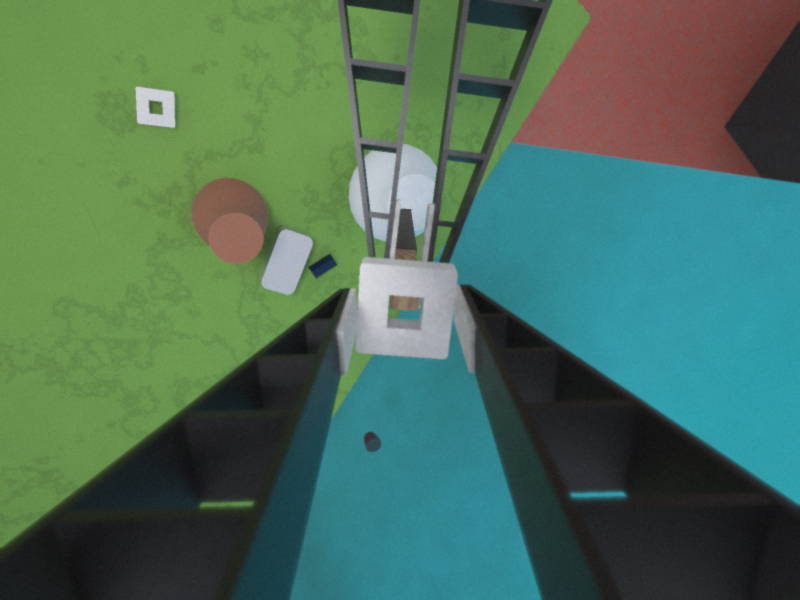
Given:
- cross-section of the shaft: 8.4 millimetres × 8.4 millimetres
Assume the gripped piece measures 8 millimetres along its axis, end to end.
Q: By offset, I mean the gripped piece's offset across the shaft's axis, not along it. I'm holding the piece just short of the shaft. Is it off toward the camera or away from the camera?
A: It's off away from the camera.
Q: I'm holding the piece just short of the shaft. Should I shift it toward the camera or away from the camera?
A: I should shift it toward the camera.
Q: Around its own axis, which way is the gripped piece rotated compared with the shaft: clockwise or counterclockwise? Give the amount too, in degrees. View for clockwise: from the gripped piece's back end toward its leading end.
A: 0°
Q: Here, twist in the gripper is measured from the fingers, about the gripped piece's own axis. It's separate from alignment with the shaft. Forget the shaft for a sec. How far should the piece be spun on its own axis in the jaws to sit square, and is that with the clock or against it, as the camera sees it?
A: 6 degrees against the clock
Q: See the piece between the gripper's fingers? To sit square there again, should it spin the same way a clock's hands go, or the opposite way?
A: It should spin the opposite way to a clock's hands, by 6°.
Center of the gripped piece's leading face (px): [405, 303]
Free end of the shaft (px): [404, 296]
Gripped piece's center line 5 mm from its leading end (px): [405, 309]
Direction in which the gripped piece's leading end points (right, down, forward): [0.00, -0.32, 0.95]
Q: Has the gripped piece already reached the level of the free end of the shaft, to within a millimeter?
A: Yes
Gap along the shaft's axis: 0 mm
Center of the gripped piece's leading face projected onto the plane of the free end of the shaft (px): [405, 303]
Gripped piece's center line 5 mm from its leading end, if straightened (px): [405, 309]
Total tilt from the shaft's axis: 0°
